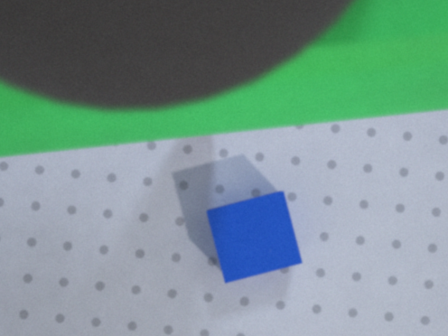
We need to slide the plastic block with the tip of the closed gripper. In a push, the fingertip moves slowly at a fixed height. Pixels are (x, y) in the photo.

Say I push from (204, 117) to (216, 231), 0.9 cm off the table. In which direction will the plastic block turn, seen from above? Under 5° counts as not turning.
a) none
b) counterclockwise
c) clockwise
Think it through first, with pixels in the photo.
In the photo, it goes mostly down.
The center of mass is at (252, 235).
The push's line passes left of the center of mass.
Pushing down, left of the center of mass, turns it counterclockwise.
Answer: b
